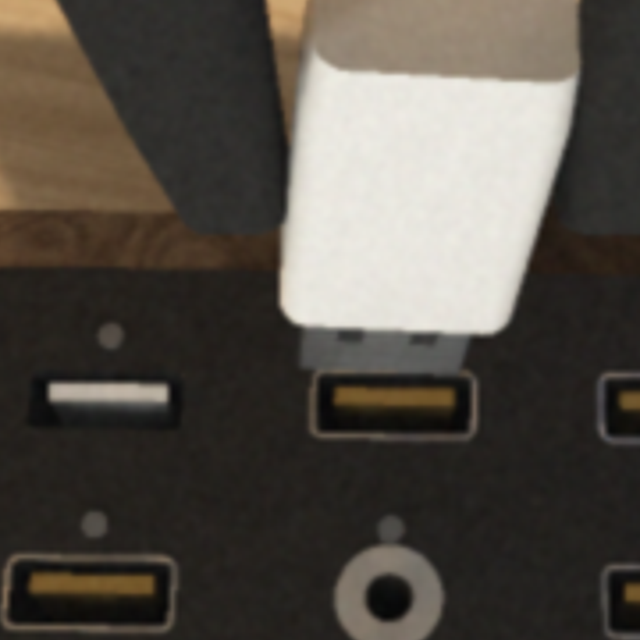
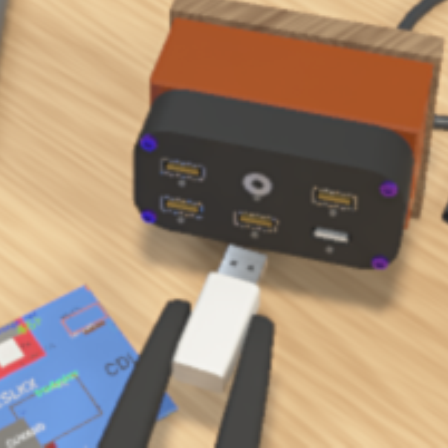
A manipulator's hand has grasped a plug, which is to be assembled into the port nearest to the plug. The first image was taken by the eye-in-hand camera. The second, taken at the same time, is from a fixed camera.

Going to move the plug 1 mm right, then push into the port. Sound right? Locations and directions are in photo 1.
No. Tilt the plug's tail end 7 degrees left and 7 degrees towards the camera, pivoting on its tip. Then make that move, and slide it straight in.
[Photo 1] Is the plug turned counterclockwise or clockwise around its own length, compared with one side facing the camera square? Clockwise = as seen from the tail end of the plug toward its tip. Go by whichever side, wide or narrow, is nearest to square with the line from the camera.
counterclockwise
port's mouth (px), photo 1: (393, 404)
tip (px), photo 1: (379, 346)
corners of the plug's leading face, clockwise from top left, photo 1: (300, 316), (458, 323), (459, 376), (299, 369)
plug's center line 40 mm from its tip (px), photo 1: (443, 29)
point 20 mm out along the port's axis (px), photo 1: (389, 315)
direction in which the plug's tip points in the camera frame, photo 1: [-0.11, 0.50, 0.86]
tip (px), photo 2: (248, 254)
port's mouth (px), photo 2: (255, 221)
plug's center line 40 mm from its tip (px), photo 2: (200, 371)
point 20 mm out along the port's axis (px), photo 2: (240, 272)
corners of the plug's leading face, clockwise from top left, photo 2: (229, 244), (267, 255), (267, 264), (229, 253)
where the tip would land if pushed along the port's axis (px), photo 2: (258, 223)
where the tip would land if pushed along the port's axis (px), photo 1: (383, 399)
